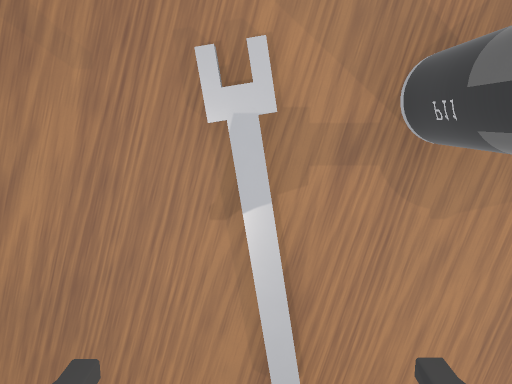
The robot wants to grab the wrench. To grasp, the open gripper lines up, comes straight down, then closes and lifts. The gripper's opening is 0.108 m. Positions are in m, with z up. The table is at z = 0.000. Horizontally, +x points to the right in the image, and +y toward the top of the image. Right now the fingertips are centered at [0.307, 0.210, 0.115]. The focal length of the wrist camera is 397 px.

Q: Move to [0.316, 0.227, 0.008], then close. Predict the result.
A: It's held firmly, and lifts cleanly.

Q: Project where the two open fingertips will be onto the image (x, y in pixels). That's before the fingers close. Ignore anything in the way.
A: [181, 234] and [360, 233]

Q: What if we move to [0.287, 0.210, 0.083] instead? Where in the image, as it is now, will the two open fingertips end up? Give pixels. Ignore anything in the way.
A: [81, 322] and [337, 321]

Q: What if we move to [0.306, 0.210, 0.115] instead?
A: [97, 368] and [411, 367]

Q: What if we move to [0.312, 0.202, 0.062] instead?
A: [153, 315] and [379, 314]

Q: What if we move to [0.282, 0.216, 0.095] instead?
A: [55, 323] and [331, 322]
